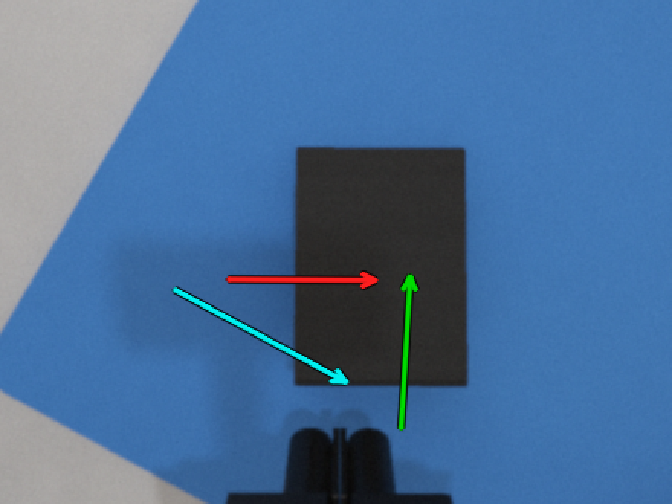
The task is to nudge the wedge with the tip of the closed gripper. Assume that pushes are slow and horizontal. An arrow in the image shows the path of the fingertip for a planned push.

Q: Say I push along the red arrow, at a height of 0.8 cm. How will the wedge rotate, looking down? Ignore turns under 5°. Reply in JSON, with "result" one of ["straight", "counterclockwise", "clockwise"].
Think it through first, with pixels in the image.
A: The push goes from (228, 279) to (374, 280).
In the image, it goes mostly right.
The center of mass is at (378, 283). Projected to the push's height, it's at (377, 279).
The push's line passes through the center of mass.
Pushing right, through the center of mass, slides it with almost no turn.
Answer: {"result": "straight"}
